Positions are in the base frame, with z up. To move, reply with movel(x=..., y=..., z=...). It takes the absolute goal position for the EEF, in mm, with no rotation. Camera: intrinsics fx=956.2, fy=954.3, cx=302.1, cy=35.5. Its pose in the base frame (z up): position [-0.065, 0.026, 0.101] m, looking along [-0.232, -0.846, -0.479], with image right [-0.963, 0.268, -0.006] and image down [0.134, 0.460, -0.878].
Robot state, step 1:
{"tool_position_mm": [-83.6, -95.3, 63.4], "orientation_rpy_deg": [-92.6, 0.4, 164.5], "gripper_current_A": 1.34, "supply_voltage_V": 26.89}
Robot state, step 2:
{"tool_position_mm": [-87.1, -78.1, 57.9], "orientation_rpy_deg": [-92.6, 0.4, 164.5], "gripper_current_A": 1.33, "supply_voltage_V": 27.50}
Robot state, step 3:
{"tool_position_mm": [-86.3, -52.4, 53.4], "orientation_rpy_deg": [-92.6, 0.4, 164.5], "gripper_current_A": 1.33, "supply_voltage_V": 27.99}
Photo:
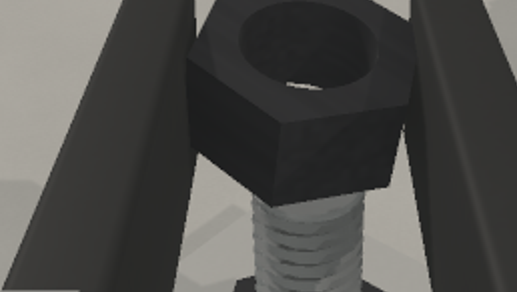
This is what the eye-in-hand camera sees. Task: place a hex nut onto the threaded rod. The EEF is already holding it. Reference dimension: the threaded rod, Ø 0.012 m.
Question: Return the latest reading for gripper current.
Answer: 1.33 A

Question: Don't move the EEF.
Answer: movel(x=-86.3, y=-52.4, z=53.4)
